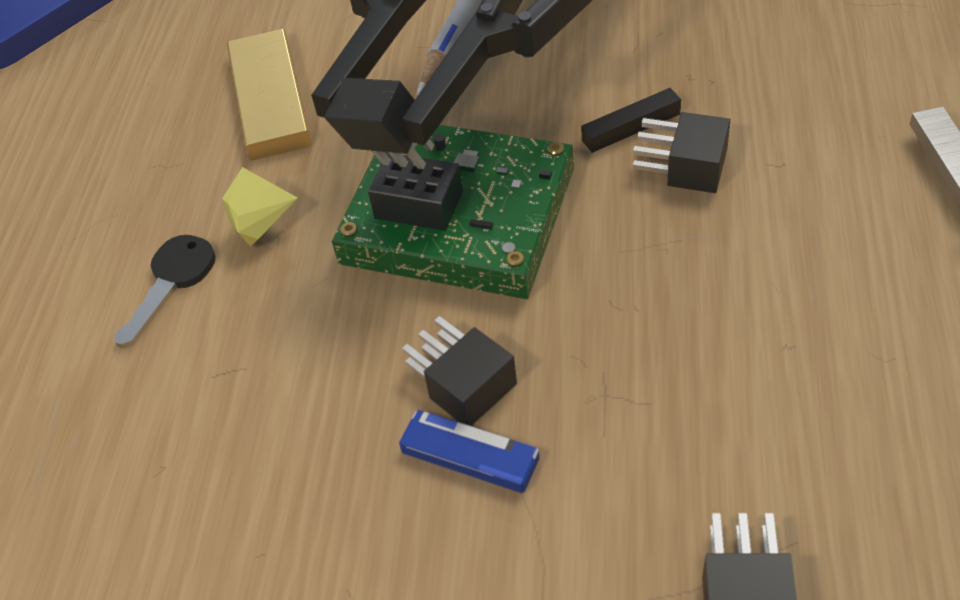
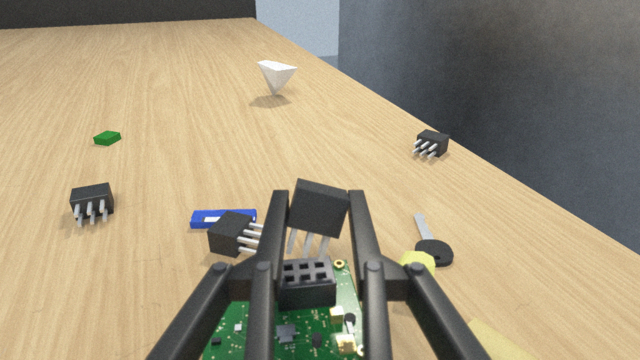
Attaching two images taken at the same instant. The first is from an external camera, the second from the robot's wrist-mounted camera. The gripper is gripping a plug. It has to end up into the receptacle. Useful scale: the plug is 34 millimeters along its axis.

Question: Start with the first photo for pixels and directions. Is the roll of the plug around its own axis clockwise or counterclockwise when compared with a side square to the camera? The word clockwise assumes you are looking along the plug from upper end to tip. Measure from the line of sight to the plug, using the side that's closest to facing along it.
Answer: Counterclockwise
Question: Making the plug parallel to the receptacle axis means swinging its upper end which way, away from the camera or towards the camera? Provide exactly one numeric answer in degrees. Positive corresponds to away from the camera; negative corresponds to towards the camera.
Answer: 4
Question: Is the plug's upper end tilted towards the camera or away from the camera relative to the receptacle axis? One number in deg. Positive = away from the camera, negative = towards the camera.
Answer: -4
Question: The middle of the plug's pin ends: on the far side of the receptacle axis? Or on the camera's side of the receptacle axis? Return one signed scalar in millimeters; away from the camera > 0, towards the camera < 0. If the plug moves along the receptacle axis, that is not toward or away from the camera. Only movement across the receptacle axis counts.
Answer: 0.0
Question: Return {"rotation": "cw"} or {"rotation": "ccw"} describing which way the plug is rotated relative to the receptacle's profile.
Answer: {"rotation": "cw"}
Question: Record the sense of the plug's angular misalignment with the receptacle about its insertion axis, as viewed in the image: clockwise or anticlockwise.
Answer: clockwise
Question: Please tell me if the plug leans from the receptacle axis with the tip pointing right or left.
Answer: Right
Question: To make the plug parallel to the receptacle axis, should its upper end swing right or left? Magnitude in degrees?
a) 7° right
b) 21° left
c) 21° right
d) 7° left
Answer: c
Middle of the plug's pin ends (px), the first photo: (408, 154)
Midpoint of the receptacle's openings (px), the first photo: (413, 176)
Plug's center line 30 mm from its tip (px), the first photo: (367, 106)
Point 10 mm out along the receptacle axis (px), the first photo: (409, 157)
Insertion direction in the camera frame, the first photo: [0.09, 0.61, 0.79]
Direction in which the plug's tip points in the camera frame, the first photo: [0.42, 0.45, 0.78]
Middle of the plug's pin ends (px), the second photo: (304, 253)
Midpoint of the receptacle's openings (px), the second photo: (304, 271)
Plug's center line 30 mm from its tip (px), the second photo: (320, 196)
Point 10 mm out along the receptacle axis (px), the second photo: (304, 255)
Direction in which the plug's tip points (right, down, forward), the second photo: [-0.26, 0.94, 0.24]
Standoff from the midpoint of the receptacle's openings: 11.4 mm
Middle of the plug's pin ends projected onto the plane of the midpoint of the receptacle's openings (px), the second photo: (305, 270)
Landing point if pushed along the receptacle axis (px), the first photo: (412, 176)
